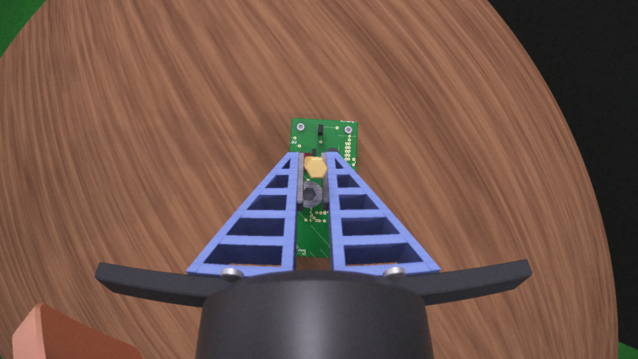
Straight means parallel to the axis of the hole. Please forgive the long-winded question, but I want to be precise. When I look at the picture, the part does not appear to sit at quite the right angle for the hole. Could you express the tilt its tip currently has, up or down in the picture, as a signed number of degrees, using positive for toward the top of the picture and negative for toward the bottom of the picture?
+8°
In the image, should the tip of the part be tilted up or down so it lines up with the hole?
down
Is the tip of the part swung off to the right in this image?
No.
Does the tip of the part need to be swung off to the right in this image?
Yes.
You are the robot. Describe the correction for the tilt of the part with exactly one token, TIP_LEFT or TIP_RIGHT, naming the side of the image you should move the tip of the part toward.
TIP_RIGHT
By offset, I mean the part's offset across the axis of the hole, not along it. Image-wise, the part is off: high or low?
High
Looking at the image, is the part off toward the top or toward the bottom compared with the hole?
It's off toward the top of the image.
